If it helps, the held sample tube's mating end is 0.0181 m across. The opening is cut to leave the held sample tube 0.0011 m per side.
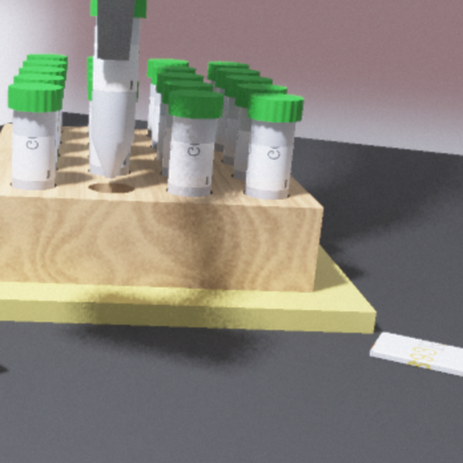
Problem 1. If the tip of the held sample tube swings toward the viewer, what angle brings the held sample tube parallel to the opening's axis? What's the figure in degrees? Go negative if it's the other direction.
-3
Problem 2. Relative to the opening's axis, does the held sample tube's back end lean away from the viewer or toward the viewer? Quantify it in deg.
Away, 3°
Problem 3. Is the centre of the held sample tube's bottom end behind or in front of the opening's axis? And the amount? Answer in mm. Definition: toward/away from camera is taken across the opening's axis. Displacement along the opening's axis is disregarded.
Hard to tell from this view: somewhere between 9.0 mm in front and 2.0 mm behind. I'd look again from closer, or from another side.
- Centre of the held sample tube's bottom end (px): (110, 177)
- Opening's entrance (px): (111, 188)
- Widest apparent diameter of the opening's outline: 47 px
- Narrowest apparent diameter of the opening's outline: 11 px
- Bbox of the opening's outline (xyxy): [87, 182, 135, 193]
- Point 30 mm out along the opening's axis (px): (114, 117)
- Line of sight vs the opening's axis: 77°
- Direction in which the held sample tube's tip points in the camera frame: [-0.04, 0.96, 0.29]
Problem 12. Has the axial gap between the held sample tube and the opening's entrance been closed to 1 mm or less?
No
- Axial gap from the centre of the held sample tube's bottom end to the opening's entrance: 4.7 mm
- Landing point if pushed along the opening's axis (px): (110, 188)
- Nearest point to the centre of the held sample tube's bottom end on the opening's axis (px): (111, 177)
